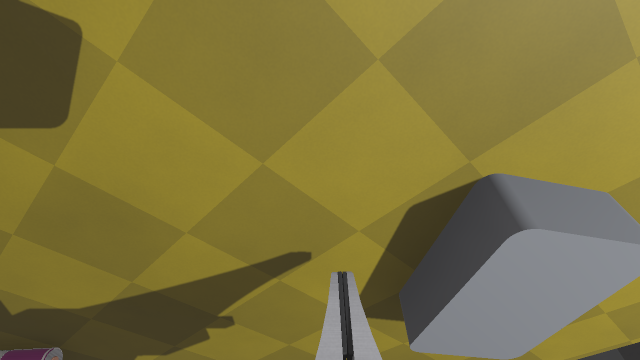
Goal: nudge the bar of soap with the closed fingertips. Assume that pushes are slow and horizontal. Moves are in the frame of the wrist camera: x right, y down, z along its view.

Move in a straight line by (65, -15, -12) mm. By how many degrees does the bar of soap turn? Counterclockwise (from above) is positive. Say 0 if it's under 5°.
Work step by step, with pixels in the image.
The push goes from (341, 275) to (535, 241).
In the image, it goes mostly right.
The center of mass is at (502, 280). Projected to the push's height, it's at (506, 288).
The push's line passes above the center of mass.
Pushing right, above the center of mass, turns it clockwise.
Answer: -28

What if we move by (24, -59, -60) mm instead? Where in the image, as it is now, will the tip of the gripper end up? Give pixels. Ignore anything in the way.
(484, 60)
